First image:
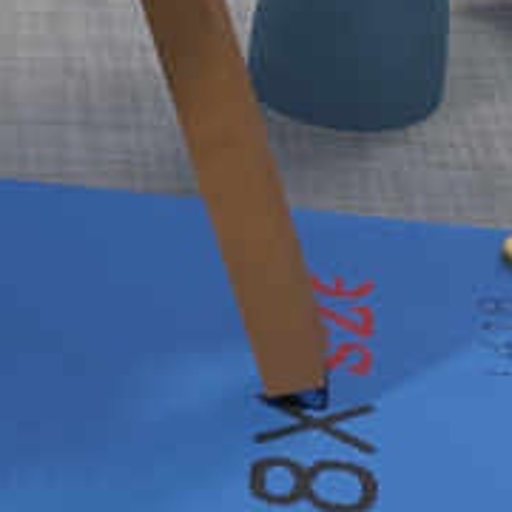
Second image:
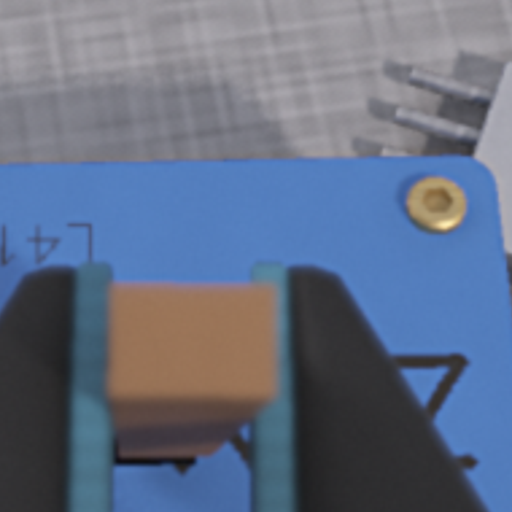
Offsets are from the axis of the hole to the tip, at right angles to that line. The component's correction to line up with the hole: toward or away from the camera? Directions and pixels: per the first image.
Away
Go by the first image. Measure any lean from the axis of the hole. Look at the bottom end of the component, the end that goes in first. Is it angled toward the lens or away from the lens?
away
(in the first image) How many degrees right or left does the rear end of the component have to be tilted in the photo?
20.6° right.
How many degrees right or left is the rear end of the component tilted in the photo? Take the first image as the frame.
20.6° left.
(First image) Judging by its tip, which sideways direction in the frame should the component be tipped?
Left
